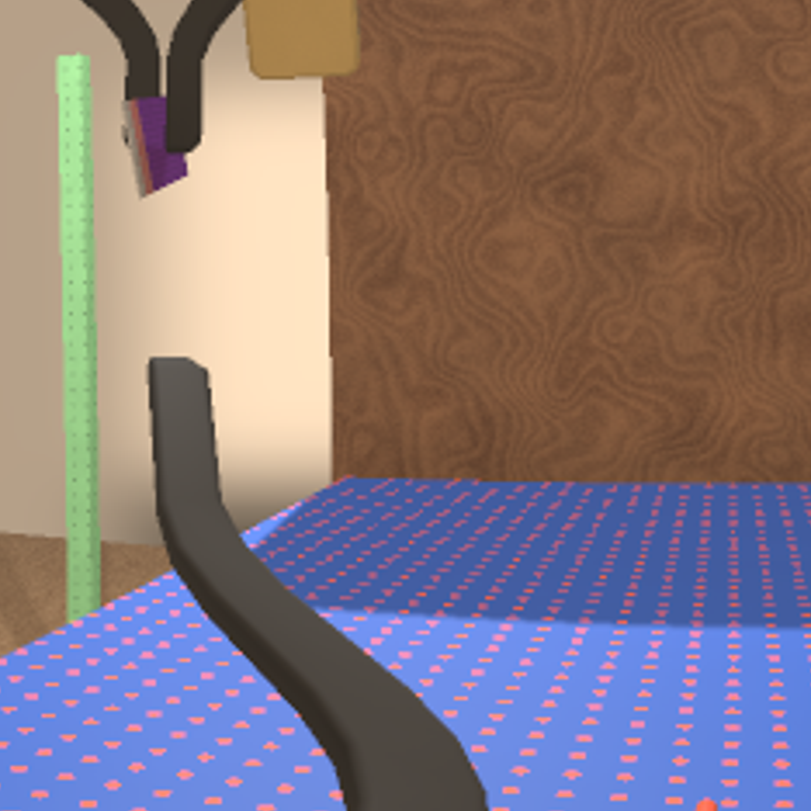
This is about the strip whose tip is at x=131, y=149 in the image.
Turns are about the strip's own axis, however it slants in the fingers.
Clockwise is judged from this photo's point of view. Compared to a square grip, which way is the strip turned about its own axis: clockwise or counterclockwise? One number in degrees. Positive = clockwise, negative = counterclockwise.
-7

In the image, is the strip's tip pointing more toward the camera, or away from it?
Toward

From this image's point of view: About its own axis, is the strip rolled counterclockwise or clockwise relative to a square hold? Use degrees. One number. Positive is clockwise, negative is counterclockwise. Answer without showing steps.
-7

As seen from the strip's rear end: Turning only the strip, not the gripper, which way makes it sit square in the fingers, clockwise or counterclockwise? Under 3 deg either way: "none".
Counterclockwise
